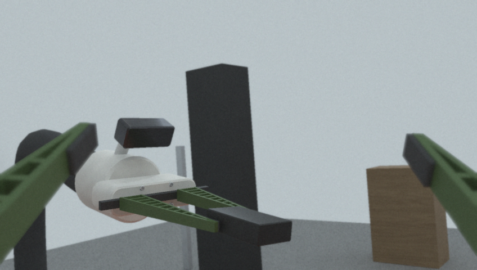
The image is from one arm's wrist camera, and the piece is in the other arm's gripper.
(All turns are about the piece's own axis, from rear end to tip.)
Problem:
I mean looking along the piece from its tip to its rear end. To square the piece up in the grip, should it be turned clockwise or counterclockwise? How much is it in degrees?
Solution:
Counterclockwise, 5°
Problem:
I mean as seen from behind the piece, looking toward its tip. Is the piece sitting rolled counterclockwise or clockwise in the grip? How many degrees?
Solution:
Counterclockwise, 5°
